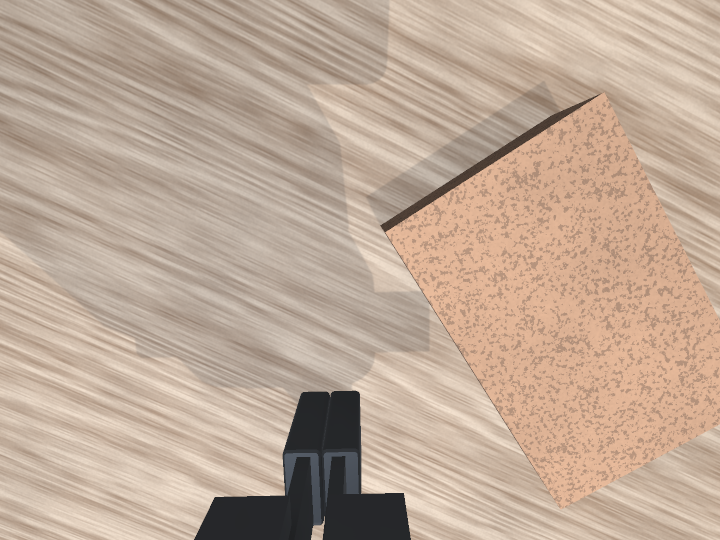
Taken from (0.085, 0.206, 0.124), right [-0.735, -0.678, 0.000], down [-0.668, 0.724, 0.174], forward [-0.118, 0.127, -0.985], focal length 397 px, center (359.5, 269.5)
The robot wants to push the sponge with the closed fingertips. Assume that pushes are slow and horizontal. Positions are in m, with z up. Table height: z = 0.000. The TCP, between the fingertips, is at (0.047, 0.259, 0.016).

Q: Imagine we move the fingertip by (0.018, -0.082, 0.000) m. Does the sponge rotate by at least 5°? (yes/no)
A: yes

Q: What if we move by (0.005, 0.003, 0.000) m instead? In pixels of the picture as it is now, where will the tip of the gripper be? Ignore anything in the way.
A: (311, 417)

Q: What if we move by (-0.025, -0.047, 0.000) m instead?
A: (504, 363)

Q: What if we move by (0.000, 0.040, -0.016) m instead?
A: (257, 473)
